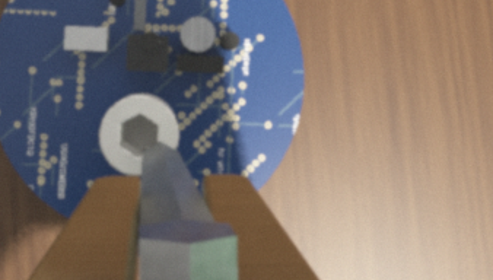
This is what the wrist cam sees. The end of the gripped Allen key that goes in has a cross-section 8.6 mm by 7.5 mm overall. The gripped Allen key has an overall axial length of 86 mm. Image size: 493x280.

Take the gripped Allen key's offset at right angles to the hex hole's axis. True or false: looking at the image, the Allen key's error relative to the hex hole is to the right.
True
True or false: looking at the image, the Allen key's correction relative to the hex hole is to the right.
False
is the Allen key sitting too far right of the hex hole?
yes
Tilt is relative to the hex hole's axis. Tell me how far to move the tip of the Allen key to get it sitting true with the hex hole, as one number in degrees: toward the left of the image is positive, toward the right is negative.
-2°
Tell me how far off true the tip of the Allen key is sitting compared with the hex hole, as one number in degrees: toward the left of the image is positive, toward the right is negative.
2°
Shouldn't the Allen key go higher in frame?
Yes
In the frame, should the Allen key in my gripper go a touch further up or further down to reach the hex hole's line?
up
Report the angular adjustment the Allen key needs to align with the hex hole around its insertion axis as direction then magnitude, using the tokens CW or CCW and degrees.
CW 3
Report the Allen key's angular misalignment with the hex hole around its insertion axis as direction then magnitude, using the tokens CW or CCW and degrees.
CCW 3
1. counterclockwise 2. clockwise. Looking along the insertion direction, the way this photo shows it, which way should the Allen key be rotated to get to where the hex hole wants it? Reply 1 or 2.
2
